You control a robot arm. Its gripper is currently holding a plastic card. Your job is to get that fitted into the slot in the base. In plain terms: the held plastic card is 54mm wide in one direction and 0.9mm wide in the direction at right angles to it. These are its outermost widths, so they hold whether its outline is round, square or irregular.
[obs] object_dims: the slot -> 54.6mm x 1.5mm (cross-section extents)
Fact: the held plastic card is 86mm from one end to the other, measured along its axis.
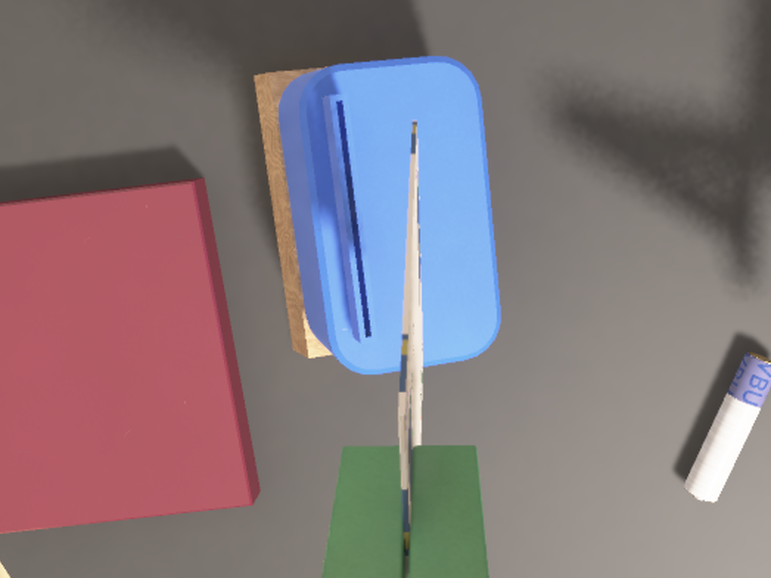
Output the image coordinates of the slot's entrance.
(354, 222)
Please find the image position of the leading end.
(418, 245)
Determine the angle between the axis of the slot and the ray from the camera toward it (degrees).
12°
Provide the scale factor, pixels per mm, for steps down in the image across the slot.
4.4
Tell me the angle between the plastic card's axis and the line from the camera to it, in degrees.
31°
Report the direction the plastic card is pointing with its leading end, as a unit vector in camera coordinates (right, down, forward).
[-0.02, -0.65, 0.76]
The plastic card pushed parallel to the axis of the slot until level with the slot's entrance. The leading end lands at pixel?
(374, 229)
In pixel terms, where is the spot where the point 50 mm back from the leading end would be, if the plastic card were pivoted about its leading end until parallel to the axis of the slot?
(495, 274)
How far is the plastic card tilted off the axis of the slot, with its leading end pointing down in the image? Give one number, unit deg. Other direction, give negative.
-26
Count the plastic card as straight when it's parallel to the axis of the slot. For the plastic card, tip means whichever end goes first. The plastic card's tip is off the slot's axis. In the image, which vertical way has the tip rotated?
Up
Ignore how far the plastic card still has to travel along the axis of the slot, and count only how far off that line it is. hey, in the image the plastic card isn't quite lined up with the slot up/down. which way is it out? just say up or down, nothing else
down
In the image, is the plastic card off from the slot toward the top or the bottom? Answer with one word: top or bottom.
bottom
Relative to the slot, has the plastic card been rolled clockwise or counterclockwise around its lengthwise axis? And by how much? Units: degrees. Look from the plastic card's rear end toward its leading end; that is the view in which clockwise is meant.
clockwise, 2°
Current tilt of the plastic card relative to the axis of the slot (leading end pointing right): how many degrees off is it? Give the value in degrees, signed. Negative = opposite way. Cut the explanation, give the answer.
14
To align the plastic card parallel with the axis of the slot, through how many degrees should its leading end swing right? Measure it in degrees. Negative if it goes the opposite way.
-14
